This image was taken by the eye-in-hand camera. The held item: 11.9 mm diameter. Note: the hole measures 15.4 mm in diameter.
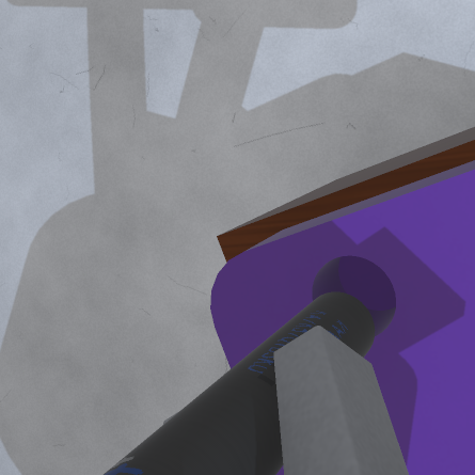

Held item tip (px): [339, 327]
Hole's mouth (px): [353, 297]
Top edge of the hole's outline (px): [353, 256]
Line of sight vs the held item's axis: 24 deg
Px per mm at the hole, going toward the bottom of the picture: 5.4
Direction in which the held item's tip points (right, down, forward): [0.42, -0.07, 0.91]
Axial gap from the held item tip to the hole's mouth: 12 mm
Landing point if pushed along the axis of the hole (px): [356, 306]
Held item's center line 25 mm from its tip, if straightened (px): [287, 387]

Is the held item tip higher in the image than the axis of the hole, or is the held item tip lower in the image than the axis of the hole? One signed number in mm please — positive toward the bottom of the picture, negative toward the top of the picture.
2

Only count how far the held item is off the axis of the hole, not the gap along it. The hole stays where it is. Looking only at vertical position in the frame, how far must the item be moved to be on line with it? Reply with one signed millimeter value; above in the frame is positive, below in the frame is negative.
+2 mm

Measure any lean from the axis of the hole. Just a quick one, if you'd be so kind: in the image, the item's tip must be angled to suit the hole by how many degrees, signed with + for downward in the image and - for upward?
-2°

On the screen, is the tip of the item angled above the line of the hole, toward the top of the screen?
No

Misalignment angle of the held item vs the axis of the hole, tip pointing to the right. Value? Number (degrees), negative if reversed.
0
